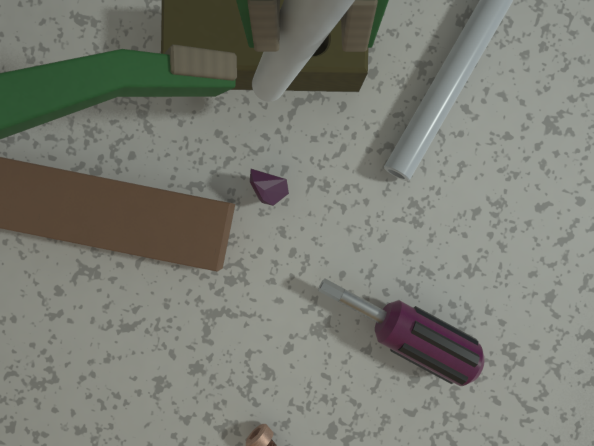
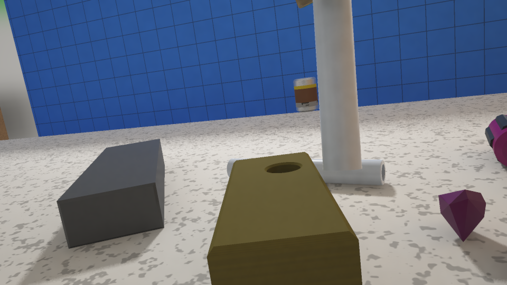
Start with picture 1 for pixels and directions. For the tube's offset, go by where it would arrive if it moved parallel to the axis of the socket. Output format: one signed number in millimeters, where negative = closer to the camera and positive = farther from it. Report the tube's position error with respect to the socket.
-18
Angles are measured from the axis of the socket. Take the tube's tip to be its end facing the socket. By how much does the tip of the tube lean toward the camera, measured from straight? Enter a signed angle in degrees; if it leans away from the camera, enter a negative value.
-5°
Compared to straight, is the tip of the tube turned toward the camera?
No
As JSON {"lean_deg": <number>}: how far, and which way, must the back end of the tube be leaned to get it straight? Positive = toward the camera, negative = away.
{"lean_deg": -5}
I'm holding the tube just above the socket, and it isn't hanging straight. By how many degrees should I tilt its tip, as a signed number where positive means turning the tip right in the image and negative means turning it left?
12°
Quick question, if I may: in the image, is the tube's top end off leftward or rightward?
It is off 12° rightward.
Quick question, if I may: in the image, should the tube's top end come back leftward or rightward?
It should come back 12° leftward.
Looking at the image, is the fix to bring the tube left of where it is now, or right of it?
The fix is to bring it right.
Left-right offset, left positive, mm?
18 mm
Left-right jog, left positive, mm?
-18 mm
